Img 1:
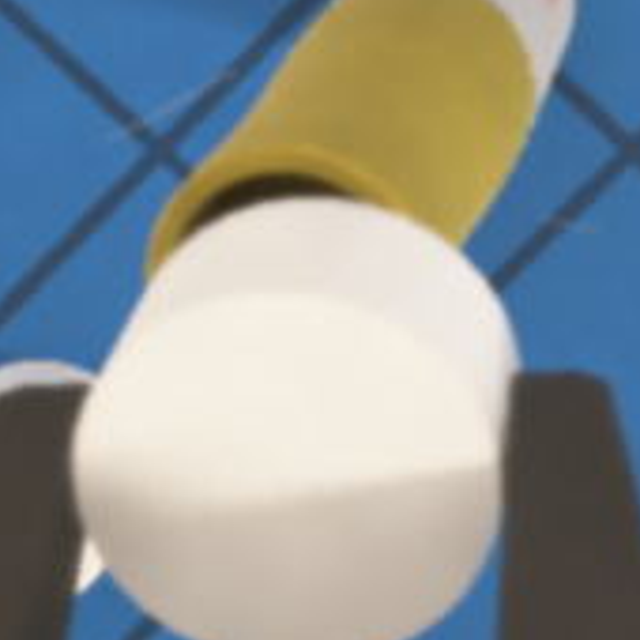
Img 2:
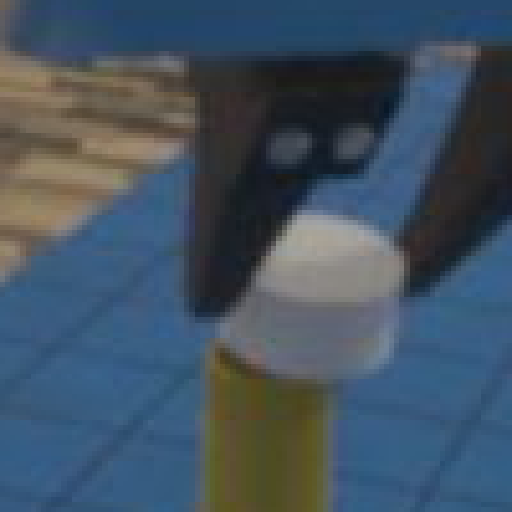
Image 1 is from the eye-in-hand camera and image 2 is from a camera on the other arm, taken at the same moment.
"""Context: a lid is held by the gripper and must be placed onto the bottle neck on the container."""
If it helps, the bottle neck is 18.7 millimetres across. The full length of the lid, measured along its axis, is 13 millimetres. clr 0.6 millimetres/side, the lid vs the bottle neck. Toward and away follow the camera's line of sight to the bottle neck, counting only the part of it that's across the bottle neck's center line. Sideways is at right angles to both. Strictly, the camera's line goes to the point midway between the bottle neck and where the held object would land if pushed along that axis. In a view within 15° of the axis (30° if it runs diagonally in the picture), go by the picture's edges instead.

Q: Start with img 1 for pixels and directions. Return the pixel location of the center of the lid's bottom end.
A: x=325, y=374
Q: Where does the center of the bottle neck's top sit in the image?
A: x=285, y=284
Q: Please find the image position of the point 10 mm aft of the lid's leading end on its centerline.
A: x=295, y=460
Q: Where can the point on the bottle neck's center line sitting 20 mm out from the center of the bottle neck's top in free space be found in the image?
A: x=208, y=399
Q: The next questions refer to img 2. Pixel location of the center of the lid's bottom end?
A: x=306, y=333
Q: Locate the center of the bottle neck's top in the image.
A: x=270, y=355
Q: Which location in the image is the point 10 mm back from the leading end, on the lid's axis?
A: x=314, y=273
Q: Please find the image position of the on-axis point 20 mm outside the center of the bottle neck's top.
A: x=275, y=225
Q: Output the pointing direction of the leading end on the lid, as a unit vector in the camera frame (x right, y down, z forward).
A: [-0.14, 0.89, 0.43]
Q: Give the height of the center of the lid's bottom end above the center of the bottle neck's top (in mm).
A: 4.7
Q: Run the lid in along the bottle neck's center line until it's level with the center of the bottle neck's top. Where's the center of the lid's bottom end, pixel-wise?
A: x=304, y=363
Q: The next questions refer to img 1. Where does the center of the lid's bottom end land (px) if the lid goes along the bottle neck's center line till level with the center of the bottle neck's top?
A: x=339, y=348
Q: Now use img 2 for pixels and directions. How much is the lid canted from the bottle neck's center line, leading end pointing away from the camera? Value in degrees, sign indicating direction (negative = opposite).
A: 8
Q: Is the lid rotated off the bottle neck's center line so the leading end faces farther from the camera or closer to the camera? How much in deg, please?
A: 8° farther
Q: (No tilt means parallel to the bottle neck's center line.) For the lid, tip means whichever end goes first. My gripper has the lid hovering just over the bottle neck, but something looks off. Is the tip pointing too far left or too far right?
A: Too far left.
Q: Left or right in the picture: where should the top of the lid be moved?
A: Left
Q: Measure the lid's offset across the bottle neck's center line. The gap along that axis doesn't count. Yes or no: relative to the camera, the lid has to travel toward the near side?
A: No
